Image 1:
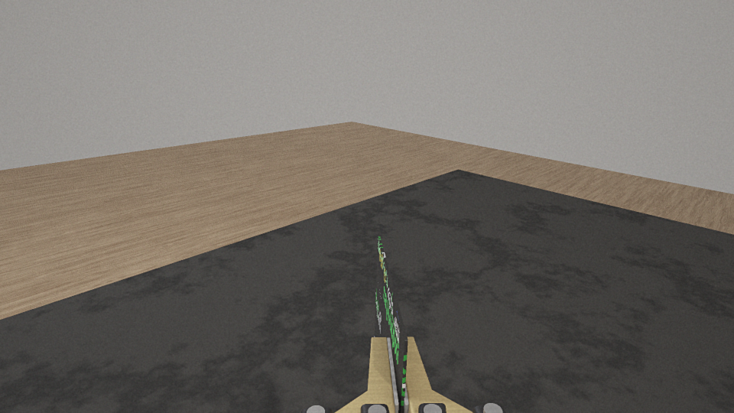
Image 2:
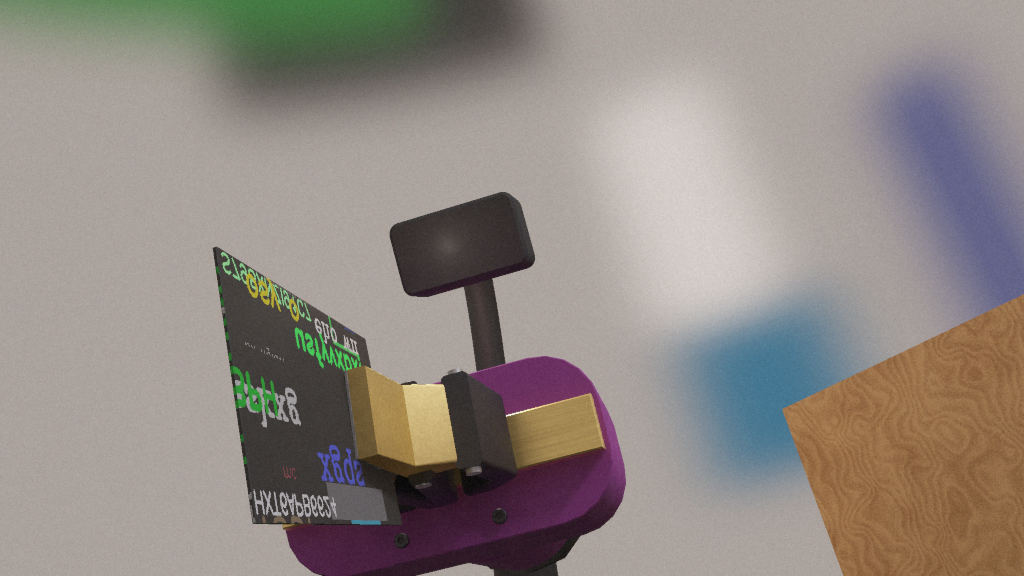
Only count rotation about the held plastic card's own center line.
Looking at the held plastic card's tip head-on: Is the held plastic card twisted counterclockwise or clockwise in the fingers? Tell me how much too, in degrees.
1° counterclockwise
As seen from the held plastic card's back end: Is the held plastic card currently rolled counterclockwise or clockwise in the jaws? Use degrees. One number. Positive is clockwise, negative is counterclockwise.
1
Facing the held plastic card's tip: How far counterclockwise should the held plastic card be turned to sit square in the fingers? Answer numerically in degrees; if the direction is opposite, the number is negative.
-1
